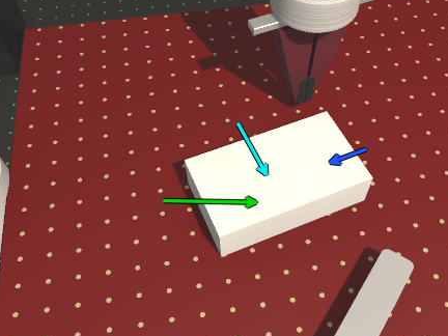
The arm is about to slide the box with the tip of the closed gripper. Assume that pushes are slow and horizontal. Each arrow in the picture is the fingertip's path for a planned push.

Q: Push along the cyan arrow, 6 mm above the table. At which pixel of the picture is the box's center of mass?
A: (276, 180)

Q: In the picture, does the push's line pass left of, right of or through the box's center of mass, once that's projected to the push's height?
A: Through it

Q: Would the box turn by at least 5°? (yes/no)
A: no
